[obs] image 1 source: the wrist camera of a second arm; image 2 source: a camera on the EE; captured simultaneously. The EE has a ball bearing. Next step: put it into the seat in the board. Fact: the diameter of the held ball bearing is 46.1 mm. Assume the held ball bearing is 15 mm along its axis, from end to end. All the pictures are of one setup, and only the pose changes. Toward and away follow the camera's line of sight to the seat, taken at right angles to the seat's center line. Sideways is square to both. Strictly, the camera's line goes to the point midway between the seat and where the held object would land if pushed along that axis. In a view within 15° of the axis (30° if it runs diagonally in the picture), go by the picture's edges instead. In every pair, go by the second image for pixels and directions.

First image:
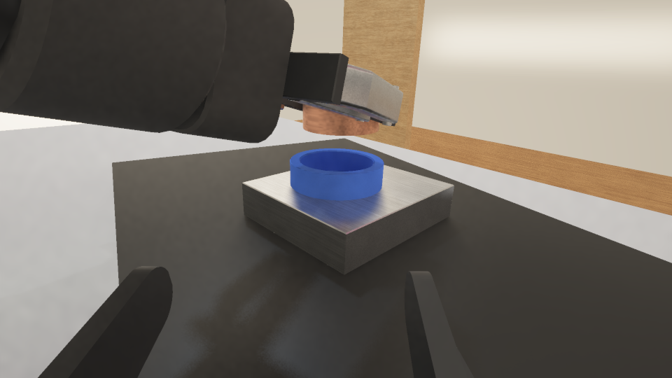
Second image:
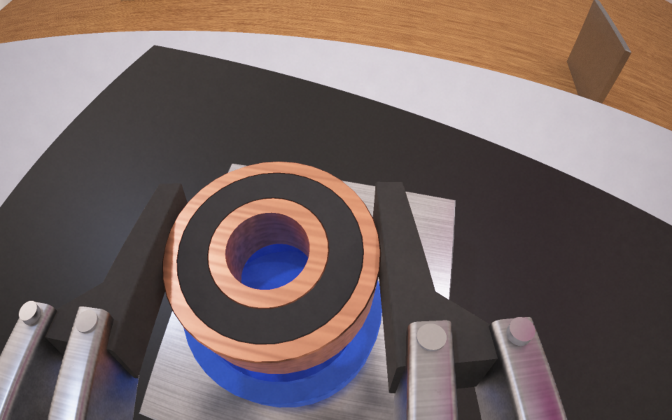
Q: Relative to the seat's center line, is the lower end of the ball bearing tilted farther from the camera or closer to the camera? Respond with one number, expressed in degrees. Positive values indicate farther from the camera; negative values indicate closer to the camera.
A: -0.3
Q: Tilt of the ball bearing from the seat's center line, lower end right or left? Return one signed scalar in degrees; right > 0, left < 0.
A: 0.5
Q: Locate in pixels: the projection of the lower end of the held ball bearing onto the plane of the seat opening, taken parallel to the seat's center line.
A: (287, 304)
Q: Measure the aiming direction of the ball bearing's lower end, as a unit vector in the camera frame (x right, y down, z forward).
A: [0.01, 0.53, 0.85]
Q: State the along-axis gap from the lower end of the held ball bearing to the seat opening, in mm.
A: 20.7

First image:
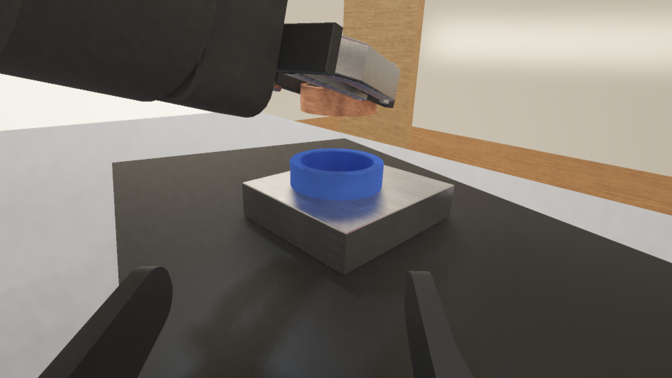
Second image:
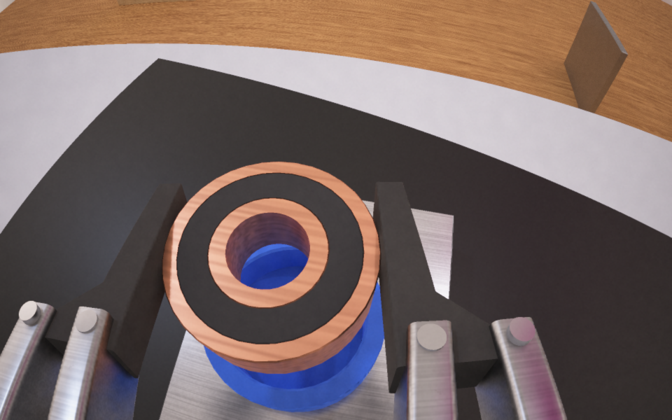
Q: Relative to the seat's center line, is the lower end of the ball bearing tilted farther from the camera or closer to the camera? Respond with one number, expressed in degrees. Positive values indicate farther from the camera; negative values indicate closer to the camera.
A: 0.0
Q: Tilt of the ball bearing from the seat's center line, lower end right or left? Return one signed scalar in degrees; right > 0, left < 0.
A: -0.1
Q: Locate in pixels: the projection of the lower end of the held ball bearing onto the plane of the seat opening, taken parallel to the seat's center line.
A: (290, 314)
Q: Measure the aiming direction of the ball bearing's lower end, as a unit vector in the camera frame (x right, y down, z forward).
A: [0.00, 0.53, 0.85]
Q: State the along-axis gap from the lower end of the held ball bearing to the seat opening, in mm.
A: 31.1

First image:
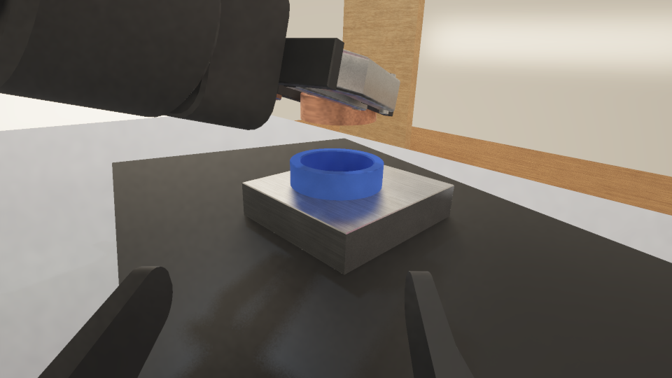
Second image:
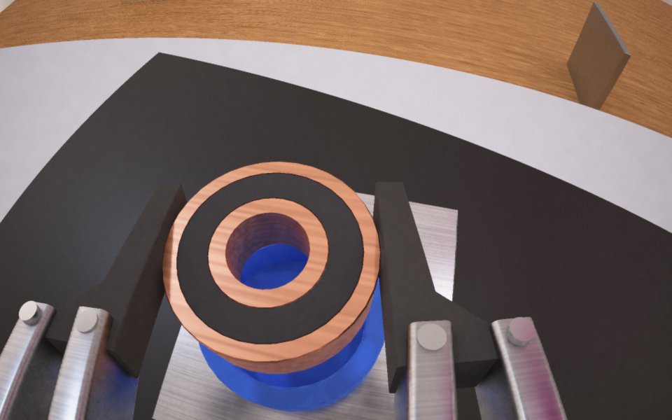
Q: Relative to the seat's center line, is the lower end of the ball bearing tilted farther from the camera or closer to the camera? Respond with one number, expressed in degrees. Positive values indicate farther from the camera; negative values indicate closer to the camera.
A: 0.0
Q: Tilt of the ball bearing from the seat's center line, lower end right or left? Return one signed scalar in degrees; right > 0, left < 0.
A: 0.0
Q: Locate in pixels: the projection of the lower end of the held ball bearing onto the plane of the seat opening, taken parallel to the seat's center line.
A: (289, 310)
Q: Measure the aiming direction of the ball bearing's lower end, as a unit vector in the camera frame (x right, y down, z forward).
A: [0.00, 0.53, 0.85]
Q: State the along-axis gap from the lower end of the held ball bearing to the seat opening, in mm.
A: 26.2

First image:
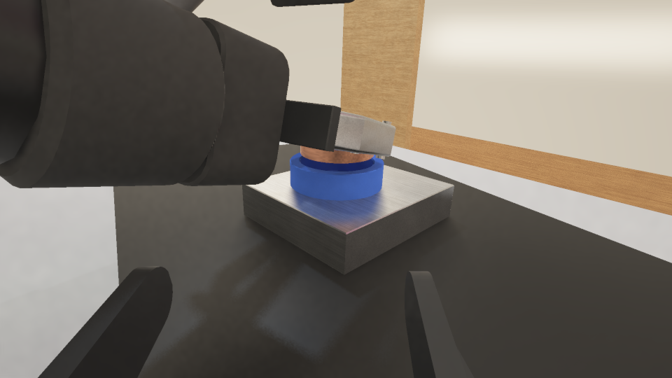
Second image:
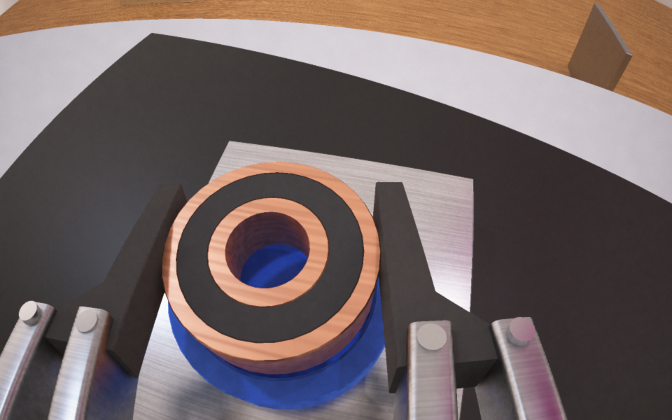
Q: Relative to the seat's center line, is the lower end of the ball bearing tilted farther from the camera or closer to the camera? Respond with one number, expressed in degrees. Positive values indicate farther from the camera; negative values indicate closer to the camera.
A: 0.0
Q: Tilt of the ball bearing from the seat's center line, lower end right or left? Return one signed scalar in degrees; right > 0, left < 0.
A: 0.0
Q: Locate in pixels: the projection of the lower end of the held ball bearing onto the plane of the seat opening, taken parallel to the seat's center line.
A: (279, 284)
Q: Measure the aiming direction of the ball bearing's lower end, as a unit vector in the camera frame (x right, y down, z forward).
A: [0.00, 0.55, 0.84]
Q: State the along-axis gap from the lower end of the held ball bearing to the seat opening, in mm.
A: 4.5

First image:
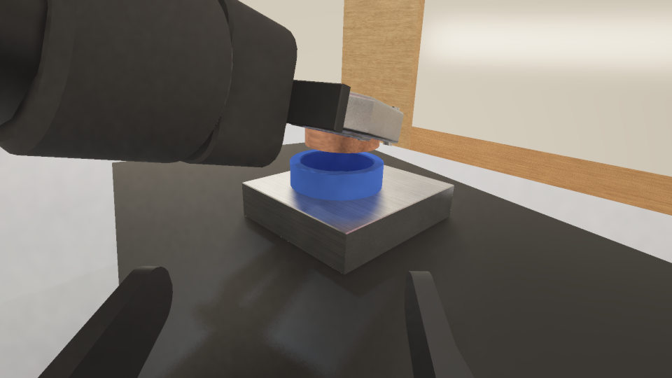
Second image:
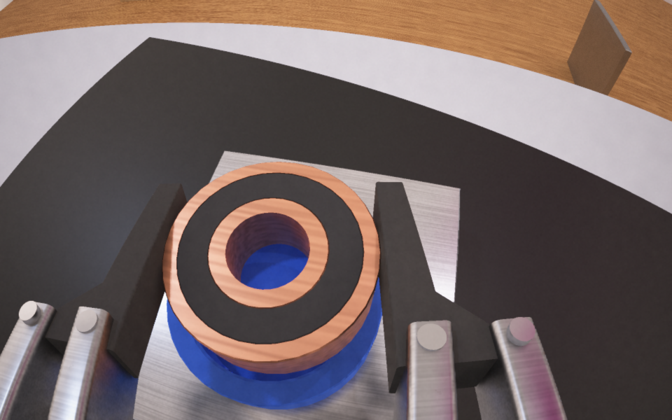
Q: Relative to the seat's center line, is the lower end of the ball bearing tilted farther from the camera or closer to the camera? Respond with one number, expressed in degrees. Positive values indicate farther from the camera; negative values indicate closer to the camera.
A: 0.0
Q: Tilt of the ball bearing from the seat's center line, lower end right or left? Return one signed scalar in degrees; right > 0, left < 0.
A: 0.0
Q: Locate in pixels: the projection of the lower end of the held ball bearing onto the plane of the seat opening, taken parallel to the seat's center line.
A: (282, 292)
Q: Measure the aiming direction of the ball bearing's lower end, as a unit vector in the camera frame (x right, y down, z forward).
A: [0.00, 0.53, 0.85]
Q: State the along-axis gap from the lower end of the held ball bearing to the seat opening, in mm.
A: 11.1

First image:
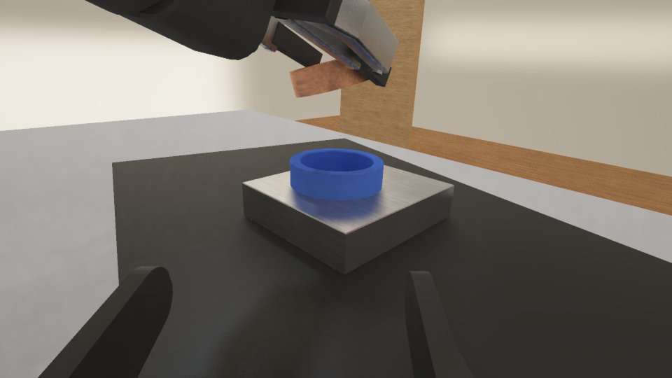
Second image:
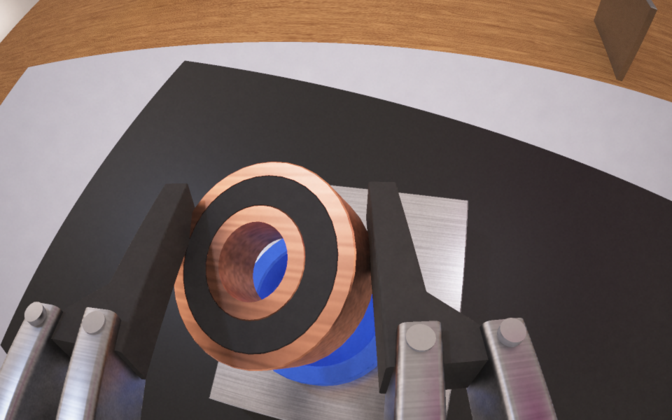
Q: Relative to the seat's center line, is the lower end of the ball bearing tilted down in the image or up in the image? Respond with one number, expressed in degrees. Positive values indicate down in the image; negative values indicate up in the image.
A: -8.2
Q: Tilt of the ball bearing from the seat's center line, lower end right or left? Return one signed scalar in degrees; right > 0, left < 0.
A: 13.1
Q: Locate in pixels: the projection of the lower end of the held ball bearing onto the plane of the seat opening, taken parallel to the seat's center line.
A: (315, 312)
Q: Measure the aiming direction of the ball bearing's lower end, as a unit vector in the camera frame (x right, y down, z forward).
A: [0.35, 0.31, 0.89]
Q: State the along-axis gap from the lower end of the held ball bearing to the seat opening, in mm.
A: 44.8
